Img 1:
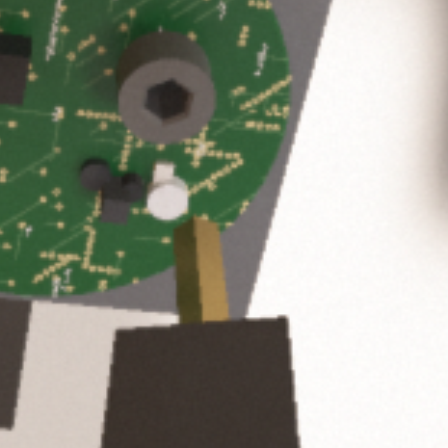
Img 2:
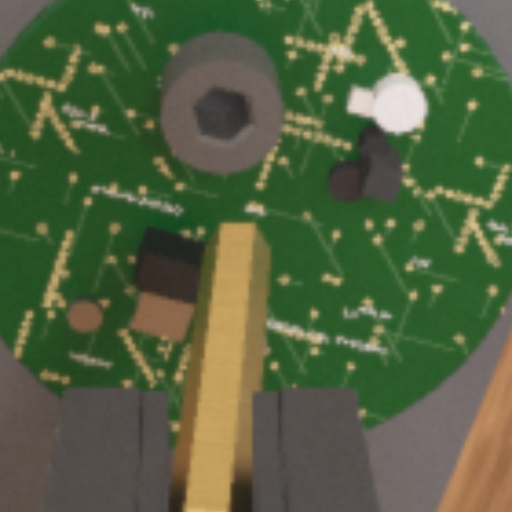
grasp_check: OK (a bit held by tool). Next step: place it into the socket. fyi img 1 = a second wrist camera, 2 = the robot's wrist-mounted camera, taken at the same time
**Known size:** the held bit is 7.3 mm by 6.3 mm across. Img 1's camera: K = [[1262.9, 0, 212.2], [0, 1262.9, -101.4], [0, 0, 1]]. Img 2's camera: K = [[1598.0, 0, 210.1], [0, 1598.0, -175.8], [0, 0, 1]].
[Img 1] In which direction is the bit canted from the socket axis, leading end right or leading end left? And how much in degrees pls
2.0 deg right
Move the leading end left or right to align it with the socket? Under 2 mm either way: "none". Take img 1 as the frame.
none
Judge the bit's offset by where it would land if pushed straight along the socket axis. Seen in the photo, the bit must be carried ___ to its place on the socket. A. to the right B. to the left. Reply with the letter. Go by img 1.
B
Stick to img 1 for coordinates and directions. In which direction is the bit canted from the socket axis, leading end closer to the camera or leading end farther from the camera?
Farther
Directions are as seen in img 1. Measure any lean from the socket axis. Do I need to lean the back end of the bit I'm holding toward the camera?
No.
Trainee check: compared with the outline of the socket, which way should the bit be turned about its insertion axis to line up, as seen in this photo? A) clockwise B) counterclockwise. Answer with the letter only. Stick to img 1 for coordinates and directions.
A
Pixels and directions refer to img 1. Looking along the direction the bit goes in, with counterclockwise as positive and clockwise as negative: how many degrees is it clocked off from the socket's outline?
17.5°
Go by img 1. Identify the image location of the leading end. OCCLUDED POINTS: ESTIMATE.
(196, 236)
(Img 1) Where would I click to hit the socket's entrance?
(167, 102)
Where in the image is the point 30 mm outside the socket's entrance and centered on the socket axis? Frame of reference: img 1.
(182, 212)
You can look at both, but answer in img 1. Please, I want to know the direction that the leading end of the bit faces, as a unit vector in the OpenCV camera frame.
[-0.06, -0.28, 0.96]
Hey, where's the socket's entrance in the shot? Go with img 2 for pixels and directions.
(222, 117)
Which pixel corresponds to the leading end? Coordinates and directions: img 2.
(238, 246)
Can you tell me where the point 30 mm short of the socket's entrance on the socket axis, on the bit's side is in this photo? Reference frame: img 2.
(232, 234)
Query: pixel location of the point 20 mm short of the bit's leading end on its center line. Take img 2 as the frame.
(226, 358)
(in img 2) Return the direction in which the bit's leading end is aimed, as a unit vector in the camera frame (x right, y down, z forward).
[0.07, -0.30, 0.95]
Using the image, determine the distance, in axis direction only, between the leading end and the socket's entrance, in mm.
35.3
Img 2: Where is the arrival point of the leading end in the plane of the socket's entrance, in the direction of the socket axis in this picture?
(225, 107)
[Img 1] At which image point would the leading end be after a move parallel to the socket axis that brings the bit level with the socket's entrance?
(176, 103)
